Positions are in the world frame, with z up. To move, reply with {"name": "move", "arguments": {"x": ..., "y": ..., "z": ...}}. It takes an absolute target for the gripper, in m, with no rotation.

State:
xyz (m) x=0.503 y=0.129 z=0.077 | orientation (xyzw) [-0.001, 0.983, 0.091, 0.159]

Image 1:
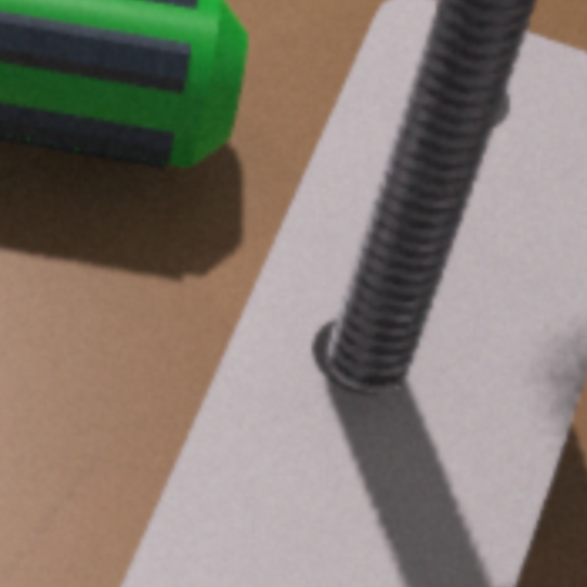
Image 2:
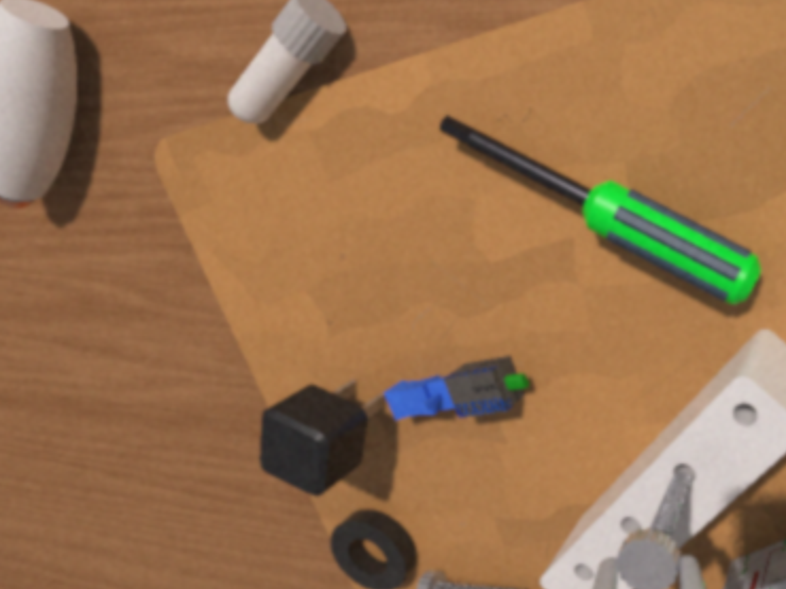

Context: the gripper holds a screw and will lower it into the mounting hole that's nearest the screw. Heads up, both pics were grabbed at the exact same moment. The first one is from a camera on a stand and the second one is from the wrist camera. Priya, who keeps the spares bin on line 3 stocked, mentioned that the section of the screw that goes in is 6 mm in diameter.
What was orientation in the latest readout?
[-0.001, 0.983, 0.091, 0.159]
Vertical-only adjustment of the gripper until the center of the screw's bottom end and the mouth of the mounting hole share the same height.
{"name": "move", "arguments": {"x": 0.503, "y": 0.129, "z": 0.076}}
